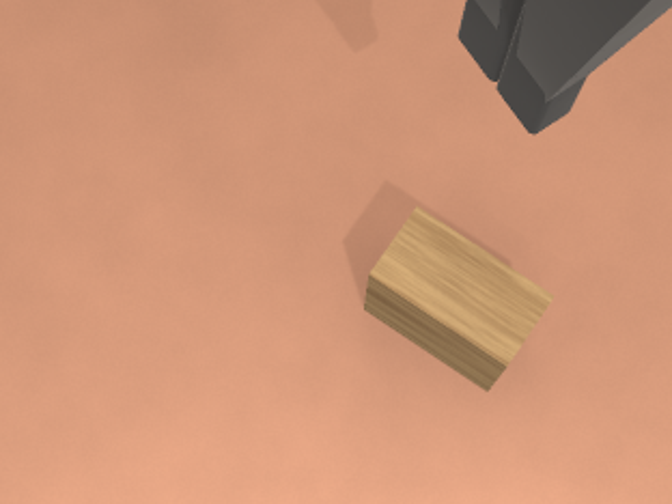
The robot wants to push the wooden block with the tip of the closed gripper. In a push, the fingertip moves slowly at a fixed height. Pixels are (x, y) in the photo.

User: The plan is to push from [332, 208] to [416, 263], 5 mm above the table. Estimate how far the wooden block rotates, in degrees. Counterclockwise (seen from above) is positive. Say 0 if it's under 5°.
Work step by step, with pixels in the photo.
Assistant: In the photo, it goes mostly right.
The center of mass is at [453, 303]. Projected to the push's height, it's at [449, 314].
The push's line passes above the center of mass.
Pushing right, above the center of mass, turns it clockwise.
Answer: -21
